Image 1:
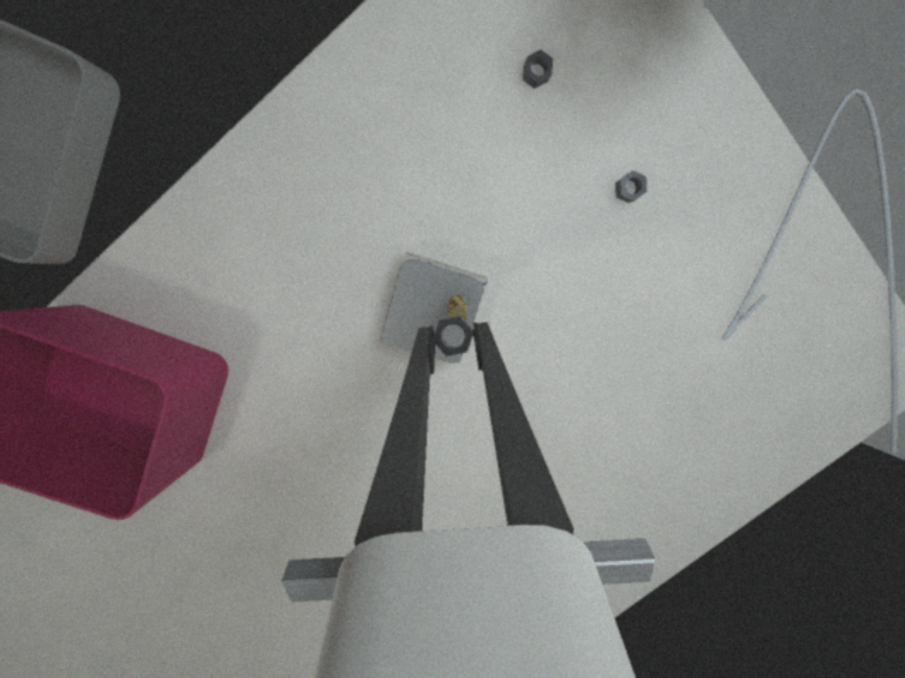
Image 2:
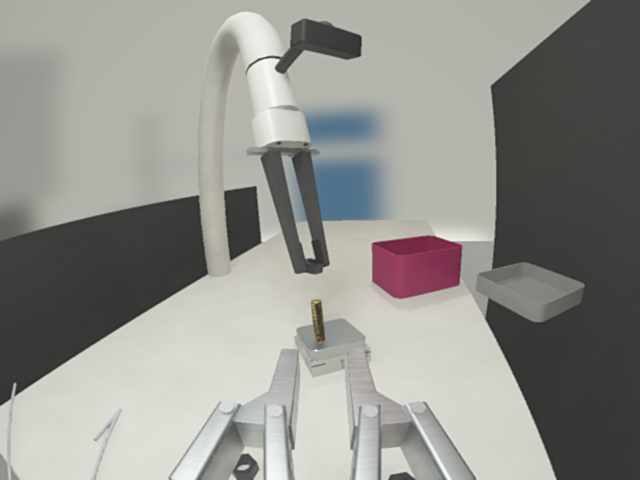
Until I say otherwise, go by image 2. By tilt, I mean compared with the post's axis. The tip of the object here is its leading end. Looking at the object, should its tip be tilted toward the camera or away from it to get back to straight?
toward
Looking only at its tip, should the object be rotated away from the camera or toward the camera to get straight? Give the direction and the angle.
Toward the camera, 6°
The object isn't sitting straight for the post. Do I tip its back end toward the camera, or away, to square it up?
Away
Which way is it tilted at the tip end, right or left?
left
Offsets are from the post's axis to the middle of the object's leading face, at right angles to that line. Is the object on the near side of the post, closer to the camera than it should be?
No
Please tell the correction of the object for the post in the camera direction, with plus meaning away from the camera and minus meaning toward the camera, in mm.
-5.3 mm
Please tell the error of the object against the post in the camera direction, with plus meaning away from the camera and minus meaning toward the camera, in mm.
+5.3 mm
